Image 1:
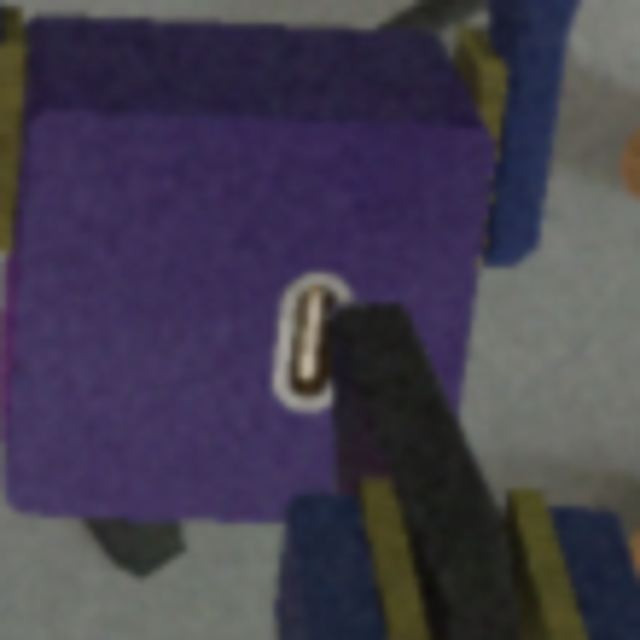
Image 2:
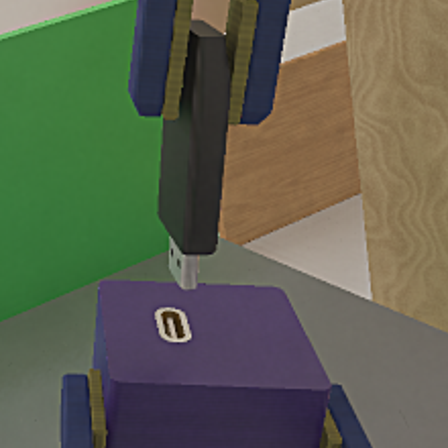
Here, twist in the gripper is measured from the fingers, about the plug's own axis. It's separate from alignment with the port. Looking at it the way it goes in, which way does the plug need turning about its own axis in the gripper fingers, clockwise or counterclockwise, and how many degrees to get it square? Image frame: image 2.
8.3° clockwise
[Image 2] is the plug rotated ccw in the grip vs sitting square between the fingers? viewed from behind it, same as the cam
yes
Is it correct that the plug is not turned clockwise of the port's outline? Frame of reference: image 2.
Yes
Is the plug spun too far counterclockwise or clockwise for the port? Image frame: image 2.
Counterclockwise
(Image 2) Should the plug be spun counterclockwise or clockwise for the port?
Clockwise
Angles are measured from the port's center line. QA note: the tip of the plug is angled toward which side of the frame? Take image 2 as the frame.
Right
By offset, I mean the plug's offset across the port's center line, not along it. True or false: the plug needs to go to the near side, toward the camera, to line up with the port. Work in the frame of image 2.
False
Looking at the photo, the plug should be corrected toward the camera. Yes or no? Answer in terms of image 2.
No
